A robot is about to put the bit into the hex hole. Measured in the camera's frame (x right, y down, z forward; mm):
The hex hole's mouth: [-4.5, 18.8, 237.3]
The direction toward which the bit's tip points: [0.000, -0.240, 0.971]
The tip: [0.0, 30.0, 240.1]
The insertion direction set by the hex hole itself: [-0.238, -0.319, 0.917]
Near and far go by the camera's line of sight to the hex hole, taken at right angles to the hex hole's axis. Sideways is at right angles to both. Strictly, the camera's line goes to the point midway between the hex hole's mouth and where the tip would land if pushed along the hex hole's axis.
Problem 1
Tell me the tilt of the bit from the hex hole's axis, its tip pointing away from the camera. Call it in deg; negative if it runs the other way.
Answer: +11
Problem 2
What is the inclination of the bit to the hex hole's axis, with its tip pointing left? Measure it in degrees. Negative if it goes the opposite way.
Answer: -10
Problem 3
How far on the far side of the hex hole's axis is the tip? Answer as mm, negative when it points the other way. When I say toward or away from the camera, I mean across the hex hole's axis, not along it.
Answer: +12.2
